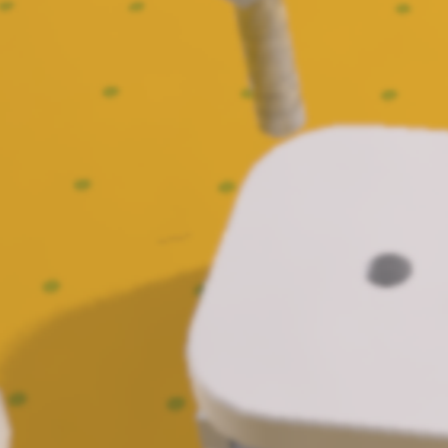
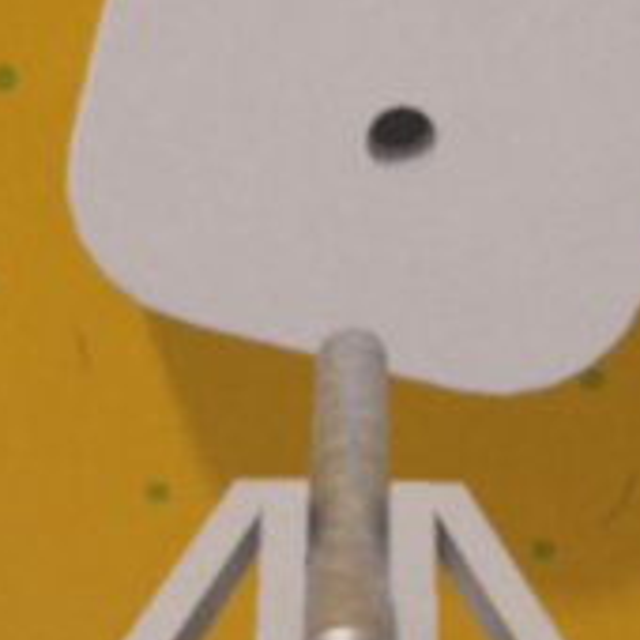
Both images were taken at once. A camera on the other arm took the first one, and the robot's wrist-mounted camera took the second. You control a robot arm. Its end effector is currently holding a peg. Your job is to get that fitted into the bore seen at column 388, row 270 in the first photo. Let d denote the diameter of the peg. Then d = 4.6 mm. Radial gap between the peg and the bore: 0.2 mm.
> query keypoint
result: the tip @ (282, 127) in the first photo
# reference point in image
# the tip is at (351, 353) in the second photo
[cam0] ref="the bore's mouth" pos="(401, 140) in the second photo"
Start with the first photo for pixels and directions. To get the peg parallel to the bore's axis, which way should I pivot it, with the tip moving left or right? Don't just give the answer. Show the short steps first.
Tip at (282, 127)
10 mm back along its center line: (265, 42)
If it were straight, that would be at (271, 45)
The difference has a component of 5.3 px left
At about 10.69 px/mm, that's 5.3 / 10.69 = 0.5 mm
Its back end leans asin(0.5 / 10) = 3° that way, so its tip points right
Answer: left
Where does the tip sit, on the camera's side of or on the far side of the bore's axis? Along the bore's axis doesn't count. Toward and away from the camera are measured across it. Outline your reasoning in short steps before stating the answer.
The first photo: tip at (282, 127), bore at (388, 270)
The second photo: tip at (351, 353), bore at (401, 140)
Let g be the gap along the axis, d the offset away from the first photo's camera, and s the offset to the right in the first photo
s ≈ -8.7 mm
In the first photo it looks 14.7 mm out along the axis: 0.73 g + 0.69 d + 0.02 s = 14.7
In the second photo it looks -5.9 mm across the axis (right is positive): -0.98 d + 0.19 s = -5.9
Solving: g = 16.3 mm, d = 4.3 mm
Answer: far side
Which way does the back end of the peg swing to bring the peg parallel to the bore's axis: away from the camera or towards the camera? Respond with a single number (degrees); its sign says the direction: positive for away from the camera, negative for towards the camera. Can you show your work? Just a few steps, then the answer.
Tip at (282, 127)
10 mm back along its center line: (265, 42)
If it were straight, that would be at (271, 45)
The difference has a component of 3.5 px away from the camera
At about 6.52 px/mm, that's 3.5 / 6.52 = 0.5 mm
Its back end leans asin(0.5 / 10) = 3° that way, so its tip points towards the camera
Answer: -3
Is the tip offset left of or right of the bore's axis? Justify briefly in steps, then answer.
Tip at (282, 127), bore at (388, 270)
Gap along the axis ≈ 16.4 mm
Pushed straight in, it lands at (299, 251)
Its miss has a component of 85.8 px left
Scale that way ≈ 9.87 px/mm
Offset = 85.8 / 9.87 = 8.7 mm
Answer: left
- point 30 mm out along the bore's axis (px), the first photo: (364, 31)
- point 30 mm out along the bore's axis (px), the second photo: (437, 319)
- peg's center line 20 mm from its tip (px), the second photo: (348, 524)
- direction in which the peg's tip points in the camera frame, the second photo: [0.00, -0.51, 0.86]
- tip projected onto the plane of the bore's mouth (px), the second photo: (341, 254)
